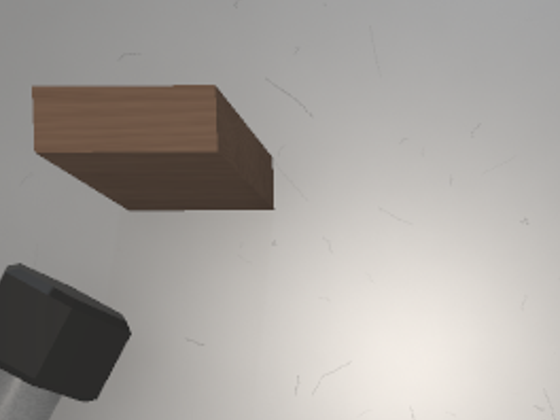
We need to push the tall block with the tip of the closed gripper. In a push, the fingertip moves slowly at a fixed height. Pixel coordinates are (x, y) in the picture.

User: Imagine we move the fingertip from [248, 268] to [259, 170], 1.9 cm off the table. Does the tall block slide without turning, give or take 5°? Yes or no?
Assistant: No
